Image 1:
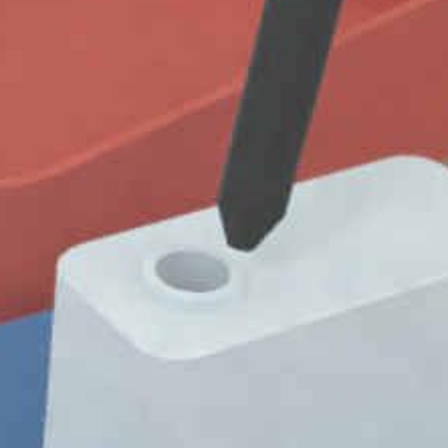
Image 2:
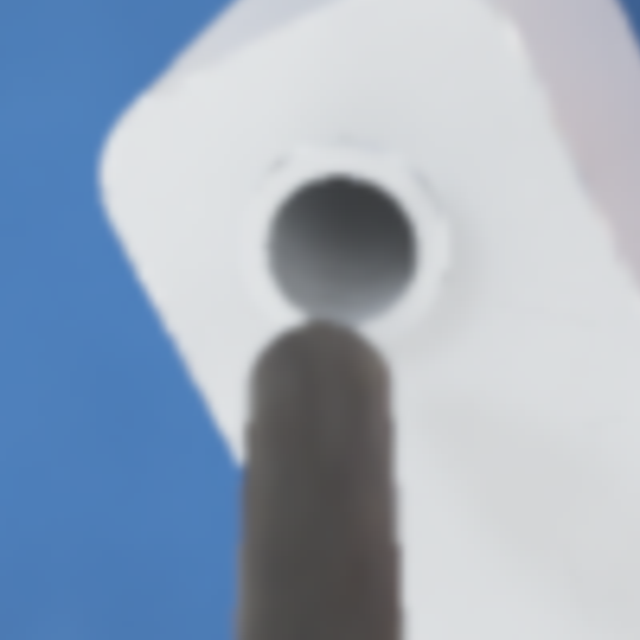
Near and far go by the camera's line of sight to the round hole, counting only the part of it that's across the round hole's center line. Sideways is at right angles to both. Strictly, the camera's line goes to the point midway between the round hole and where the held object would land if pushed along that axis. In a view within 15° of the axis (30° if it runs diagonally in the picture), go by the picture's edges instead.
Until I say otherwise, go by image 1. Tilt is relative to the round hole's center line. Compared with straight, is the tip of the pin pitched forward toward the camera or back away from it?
The tip is pitched forward toward the camera.
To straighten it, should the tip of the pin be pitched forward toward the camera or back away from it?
The tip should be pitched back away from the camera.
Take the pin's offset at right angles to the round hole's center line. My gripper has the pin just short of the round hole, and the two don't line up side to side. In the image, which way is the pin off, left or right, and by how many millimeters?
Right, 4.7 mm
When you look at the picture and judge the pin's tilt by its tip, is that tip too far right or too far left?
The tip is too far left.
